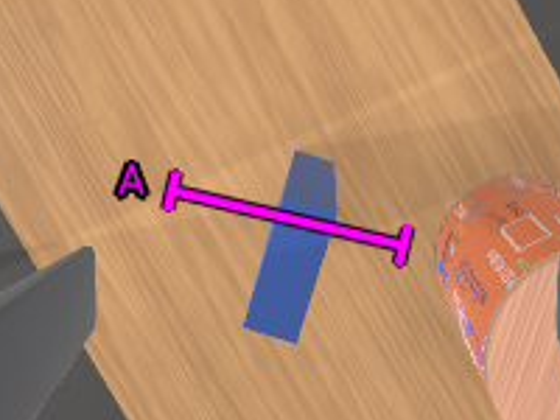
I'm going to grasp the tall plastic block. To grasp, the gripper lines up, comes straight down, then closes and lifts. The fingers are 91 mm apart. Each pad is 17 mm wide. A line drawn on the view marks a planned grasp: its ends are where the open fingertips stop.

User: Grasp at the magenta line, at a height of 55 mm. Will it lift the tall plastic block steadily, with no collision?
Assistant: Yes.
